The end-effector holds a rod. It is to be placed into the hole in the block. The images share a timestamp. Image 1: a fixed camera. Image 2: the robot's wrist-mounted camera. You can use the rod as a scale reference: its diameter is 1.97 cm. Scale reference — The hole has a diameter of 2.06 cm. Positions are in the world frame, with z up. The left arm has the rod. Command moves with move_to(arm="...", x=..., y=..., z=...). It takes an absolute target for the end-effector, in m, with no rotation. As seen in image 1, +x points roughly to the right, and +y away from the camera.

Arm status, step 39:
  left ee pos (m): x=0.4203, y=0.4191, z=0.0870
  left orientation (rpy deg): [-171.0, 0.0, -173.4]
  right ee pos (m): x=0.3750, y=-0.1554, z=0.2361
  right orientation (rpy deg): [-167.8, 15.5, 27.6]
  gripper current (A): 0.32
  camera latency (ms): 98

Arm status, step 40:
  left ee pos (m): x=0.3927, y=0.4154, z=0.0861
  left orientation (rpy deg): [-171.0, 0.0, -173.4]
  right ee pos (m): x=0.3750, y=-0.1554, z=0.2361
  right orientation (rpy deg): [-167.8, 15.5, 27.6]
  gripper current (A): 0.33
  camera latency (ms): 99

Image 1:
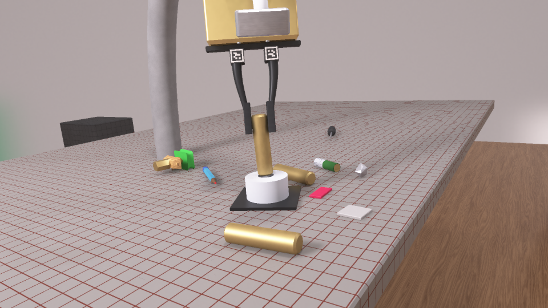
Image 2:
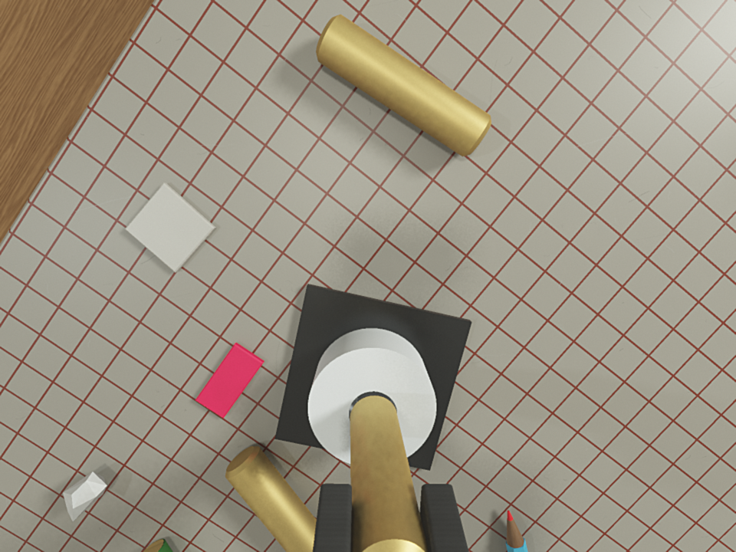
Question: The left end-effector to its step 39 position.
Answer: move_to(arm="left", x=0.4203, y=0.4191, z=0.0870)
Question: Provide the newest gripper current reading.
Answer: 0.33 A
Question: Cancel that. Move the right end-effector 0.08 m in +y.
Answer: move_to(arm="right", x=0.3750, y=-0.0754, z=0.2361)
